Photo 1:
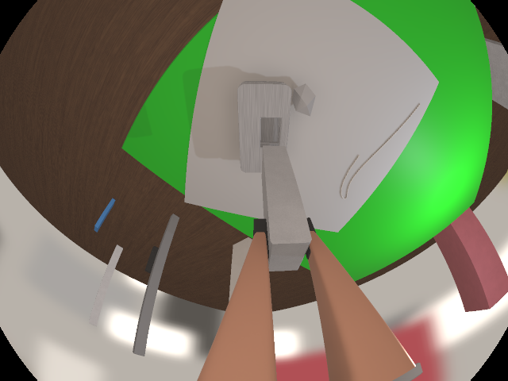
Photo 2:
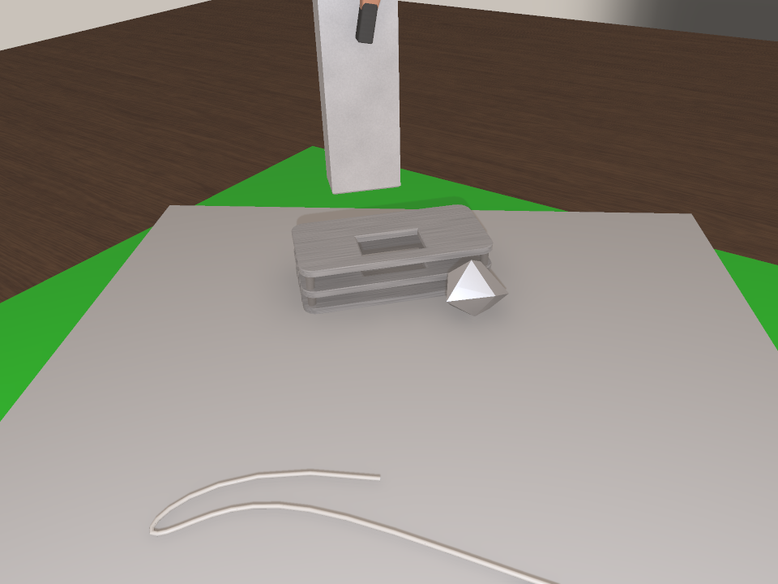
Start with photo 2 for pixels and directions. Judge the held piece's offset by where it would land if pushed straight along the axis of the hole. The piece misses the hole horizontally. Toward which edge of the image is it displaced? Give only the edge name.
left

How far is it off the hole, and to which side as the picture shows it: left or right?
15.0 mm to the left

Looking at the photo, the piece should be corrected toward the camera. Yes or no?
No
